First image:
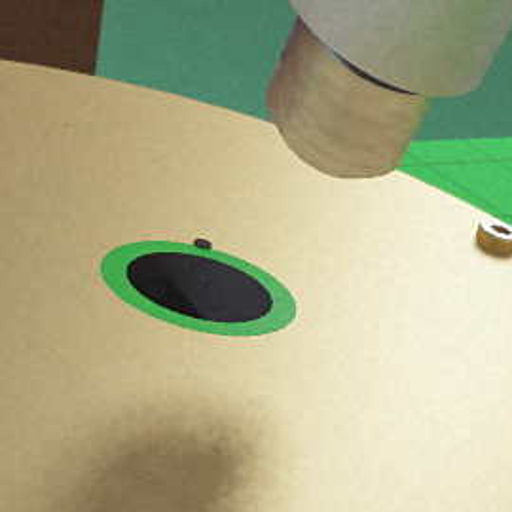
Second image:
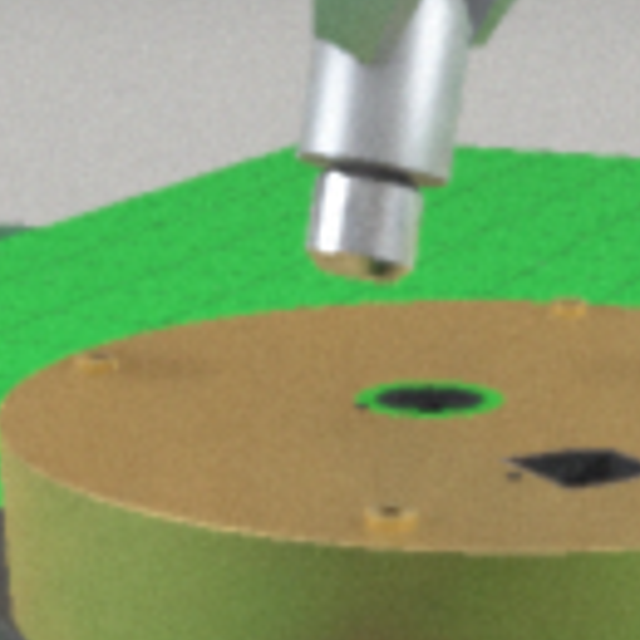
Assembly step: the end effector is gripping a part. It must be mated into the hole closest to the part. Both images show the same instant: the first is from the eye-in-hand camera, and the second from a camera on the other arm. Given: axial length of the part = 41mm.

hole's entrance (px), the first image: [200, 286]
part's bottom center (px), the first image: [326, 142]
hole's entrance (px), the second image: [429, 398]
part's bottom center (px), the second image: [356, 276]
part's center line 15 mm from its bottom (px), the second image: [373, 162]
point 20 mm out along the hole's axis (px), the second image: [429, 249]
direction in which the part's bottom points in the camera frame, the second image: [-0.16, 0.97, 0.16]
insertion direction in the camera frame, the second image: [-0.01, 0.90, 0.43]
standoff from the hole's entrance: 15.3 mm
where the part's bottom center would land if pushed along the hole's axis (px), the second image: [358, 388]
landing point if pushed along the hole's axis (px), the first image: [292, 284]
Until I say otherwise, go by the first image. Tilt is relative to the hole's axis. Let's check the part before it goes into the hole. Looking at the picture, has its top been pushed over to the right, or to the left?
Right
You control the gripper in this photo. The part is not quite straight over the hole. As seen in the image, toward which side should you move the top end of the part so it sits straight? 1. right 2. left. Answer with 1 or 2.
2
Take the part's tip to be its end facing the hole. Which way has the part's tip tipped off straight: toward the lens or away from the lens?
Away from the lens, by 15°.
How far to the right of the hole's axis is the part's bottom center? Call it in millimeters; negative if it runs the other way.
9.4
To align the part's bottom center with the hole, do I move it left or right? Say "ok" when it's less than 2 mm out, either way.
left
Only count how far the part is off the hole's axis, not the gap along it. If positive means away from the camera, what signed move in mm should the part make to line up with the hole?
-6.6 mm
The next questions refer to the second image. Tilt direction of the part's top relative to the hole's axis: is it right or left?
right
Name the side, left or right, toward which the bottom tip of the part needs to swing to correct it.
right
